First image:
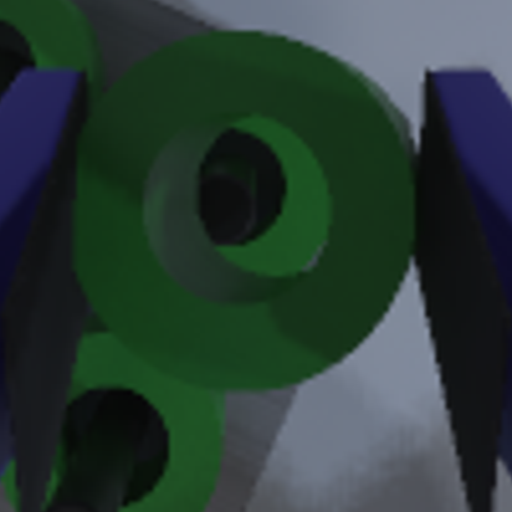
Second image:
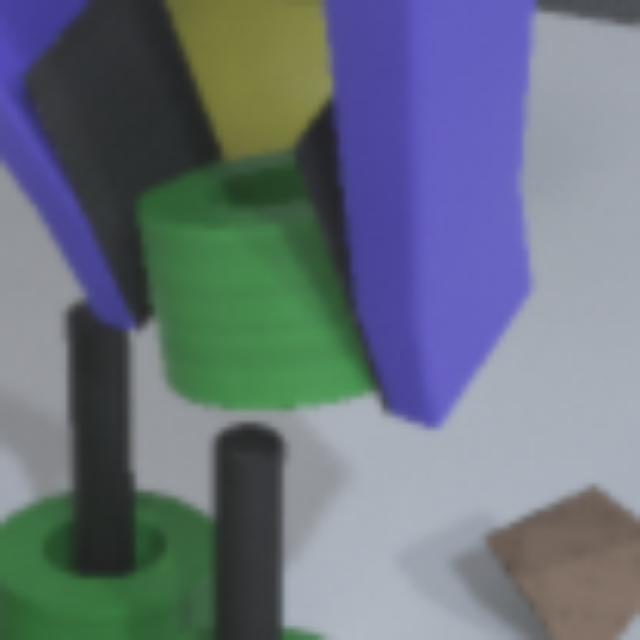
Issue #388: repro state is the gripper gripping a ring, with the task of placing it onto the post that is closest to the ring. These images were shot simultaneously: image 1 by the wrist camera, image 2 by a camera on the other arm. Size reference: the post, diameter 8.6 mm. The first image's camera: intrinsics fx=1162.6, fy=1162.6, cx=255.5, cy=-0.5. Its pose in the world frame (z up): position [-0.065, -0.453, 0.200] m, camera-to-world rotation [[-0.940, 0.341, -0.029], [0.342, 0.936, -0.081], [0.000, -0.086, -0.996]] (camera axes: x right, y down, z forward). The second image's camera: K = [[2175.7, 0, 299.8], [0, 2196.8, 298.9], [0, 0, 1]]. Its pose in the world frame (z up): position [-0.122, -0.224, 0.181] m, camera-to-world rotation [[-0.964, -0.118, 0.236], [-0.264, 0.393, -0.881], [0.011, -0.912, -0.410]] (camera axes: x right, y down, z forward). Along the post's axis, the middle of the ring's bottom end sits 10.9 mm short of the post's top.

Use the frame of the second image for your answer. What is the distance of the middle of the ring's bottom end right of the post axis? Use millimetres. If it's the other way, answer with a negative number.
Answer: 6.7
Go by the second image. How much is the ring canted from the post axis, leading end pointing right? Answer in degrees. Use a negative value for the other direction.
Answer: 8
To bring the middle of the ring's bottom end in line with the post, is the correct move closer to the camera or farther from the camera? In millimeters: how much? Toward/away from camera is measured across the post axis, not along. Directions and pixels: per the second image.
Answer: farther, 1.3 mm
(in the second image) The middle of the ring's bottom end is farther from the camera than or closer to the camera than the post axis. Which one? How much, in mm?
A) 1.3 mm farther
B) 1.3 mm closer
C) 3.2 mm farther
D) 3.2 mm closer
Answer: B
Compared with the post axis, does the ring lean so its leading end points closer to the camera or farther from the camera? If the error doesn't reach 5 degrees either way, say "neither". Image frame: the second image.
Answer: closer
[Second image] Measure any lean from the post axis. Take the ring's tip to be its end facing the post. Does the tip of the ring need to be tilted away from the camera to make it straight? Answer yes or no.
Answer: yes
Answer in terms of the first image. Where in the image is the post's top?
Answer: [220, 210]
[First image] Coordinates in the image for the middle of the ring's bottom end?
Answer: [273, 193]
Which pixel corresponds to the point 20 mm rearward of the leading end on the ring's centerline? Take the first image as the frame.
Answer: [236, 207]
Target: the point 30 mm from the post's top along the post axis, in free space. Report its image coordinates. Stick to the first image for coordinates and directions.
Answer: [210, 240]
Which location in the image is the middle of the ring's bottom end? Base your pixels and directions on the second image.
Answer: [305, 358]
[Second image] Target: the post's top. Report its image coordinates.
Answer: [248, 437]
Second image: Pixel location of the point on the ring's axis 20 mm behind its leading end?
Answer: [282, 190]
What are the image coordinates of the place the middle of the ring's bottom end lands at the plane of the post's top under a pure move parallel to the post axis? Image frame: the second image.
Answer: [304, 443]
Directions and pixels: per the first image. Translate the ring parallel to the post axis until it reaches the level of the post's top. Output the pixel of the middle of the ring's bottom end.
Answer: [272, 186]
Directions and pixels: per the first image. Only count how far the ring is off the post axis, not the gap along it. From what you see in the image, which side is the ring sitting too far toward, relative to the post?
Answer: The right
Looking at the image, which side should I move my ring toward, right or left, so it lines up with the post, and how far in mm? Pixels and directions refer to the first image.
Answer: Left, 6.2 mm
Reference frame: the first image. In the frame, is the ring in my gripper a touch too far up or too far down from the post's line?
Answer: up
